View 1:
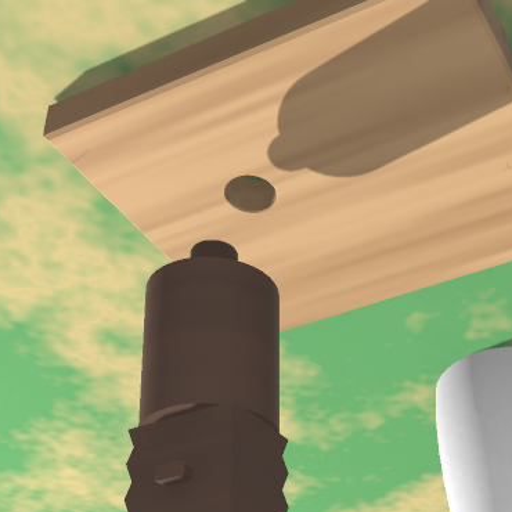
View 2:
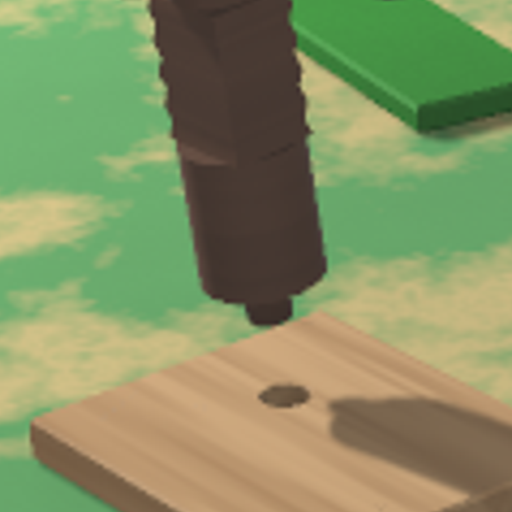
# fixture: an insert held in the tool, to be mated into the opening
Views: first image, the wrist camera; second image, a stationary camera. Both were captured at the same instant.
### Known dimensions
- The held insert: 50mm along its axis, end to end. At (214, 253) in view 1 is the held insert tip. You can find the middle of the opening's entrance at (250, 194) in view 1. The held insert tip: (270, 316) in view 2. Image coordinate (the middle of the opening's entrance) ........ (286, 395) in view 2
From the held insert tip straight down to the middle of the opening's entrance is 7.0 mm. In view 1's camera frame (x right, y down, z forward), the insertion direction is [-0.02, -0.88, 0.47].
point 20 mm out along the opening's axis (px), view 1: (238, 360)
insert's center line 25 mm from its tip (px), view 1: (208, 490)
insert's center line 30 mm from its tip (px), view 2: (224, 35)
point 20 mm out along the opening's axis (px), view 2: (274, 205)
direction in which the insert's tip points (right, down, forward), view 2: [0.15, 0.89, 0.44]
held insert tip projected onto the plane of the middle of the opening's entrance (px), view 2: (274, 382)
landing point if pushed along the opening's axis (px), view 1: (219, 198)
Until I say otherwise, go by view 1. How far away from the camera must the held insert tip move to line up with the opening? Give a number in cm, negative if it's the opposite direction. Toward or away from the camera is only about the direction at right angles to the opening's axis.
-0.11
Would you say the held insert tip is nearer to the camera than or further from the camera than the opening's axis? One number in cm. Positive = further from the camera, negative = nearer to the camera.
0.11
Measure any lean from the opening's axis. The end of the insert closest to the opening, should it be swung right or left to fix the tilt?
It should be swung right.
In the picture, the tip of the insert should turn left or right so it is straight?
right
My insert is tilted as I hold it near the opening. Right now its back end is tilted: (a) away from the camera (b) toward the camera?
a
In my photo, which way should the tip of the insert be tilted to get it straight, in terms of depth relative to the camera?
Away from the camera
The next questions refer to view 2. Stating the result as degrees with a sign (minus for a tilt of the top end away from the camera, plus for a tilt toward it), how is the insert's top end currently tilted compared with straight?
+3°
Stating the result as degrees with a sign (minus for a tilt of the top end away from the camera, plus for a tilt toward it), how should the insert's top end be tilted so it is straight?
-3°
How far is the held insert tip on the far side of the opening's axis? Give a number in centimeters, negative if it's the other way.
0.31
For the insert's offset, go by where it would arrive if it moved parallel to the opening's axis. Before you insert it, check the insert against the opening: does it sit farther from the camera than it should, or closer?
Farther
